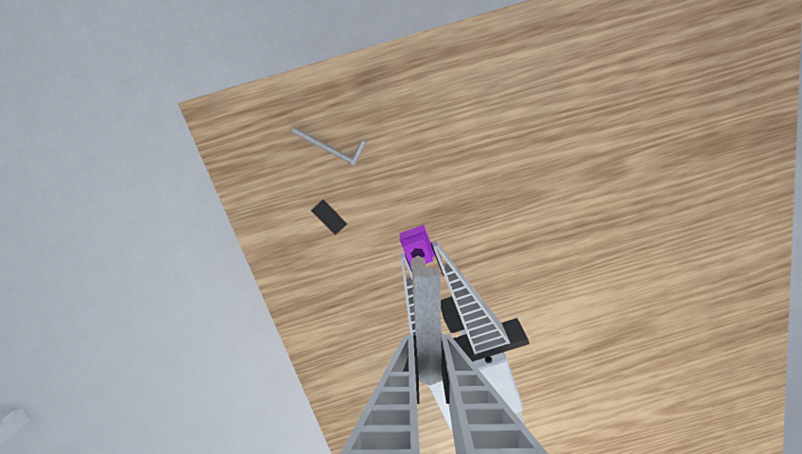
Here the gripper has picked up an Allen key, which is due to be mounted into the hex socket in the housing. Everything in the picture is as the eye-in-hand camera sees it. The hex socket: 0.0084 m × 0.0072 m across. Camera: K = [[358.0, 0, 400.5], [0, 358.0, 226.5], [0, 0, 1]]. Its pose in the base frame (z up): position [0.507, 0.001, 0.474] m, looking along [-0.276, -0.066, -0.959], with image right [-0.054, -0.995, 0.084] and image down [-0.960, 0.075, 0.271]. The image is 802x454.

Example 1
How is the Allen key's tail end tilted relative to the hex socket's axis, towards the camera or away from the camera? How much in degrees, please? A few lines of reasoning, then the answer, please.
If it were straight, the Allen key would be seen about 23° from end-on
It's seen about 21° from end-on
Its tail end leans 23 - 21 = 2° towards the camera, so its leading end points away from the camera
Answer: Towards, 2°
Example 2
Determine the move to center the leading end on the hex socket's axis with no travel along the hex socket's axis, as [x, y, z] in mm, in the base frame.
[-4.2, -0.4, 0.0]
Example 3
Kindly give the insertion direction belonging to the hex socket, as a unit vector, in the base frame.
[0.01, -0.10, -0.99]
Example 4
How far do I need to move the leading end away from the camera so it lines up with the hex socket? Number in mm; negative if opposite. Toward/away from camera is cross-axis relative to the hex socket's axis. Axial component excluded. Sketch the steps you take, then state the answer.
Leading end at [417, 262], hex socket at [417, 254]
Gap along the axis ≈ 22.2 mm
Pushed straight in, it lands at [416, 247]
Its miss has a component of 6.8 px towards the camera
Scale that way ≈ 1.61 px/mm
Offset = 6.8 / 1.61 = 4.2 mm
Answer: 4.2
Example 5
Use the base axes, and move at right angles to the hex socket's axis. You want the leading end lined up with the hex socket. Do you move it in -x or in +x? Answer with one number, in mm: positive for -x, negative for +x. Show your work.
Move right ≈ 0.2 mm, along [0.03, -0.99, 0.10]
Move away from the camera ≈ 4.2 mm, along [-1.00, -0.03, -0.01]
x: 0.2 × 0.03 + 4.2 × -1.0 = -4.2 mm
Answer: 4.2
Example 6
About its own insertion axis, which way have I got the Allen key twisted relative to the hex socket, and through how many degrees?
Clockwise, through 18 degrees.
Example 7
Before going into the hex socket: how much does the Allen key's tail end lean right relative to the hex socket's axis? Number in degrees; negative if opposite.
1
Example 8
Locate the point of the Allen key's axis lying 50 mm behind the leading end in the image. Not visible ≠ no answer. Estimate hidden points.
[423, 308]
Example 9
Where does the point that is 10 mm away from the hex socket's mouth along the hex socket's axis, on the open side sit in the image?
[418, 261]
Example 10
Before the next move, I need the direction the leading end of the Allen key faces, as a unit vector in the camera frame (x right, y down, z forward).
[0.01, -0.26, 0.96]
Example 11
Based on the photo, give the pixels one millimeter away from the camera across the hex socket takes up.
1.6
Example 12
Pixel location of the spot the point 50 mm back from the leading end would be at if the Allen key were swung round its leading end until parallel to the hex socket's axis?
[421, 311]
